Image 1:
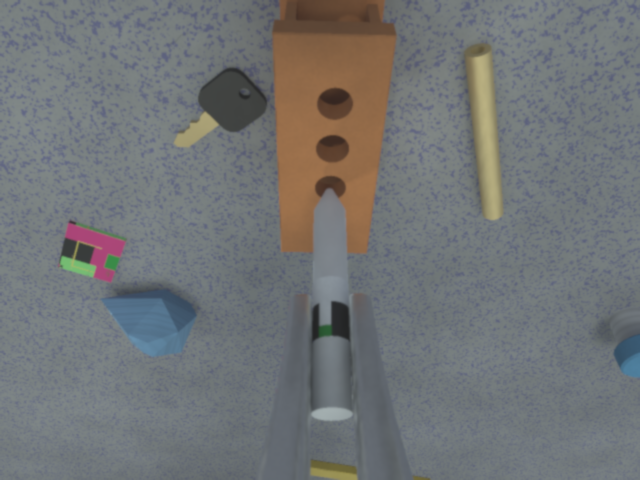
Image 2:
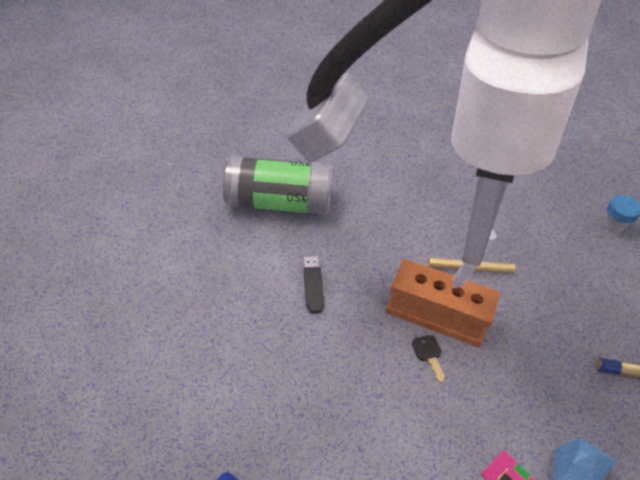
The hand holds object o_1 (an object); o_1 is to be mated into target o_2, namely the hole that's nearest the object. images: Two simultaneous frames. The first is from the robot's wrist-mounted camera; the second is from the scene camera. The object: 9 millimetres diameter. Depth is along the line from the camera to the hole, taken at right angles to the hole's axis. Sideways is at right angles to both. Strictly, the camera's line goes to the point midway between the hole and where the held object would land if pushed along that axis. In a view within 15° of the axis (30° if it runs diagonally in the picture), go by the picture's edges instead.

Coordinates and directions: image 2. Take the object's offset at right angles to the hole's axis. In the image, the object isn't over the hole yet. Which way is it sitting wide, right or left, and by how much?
Left, 3.2 mm
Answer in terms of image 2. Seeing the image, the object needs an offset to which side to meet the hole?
The right
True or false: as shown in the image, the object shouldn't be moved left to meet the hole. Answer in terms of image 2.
True
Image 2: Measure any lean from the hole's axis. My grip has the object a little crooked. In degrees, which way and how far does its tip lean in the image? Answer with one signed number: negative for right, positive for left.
8°
